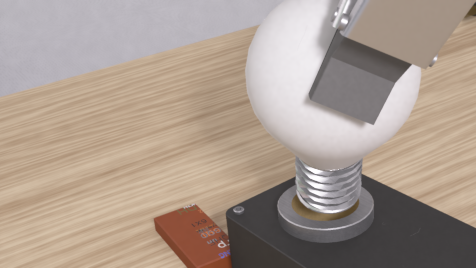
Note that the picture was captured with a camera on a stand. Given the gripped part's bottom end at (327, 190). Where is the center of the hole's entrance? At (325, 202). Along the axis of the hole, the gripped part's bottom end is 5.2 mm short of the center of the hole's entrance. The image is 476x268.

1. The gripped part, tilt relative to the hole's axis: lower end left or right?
Left
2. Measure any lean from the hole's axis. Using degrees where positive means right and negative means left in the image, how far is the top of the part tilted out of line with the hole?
3°
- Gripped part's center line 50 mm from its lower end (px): (331, 95)
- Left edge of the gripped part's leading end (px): (298, 190)
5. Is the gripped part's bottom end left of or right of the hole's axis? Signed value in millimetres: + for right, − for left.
1.3
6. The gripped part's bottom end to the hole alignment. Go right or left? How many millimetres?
Left, 1.3 mm
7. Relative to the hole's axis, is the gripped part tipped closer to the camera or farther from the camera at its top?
Closer
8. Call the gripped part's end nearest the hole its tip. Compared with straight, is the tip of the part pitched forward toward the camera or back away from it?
The tip is pitched back away from the camera.
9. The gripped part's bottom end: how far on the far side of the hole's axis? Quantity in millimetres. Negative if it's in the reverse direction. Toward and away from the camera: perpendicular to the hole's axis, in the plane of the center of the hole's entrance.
0.2
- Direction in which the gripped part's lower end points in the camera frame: [0.06, 0.71, 0.70]
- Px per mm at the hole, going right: 2.5
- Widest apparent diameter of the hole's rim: 68 px
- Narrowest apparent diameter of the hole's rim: 36 px
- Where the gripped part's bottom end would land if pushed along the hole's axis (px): (328, 201)
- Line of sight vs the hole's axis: 58 degrees
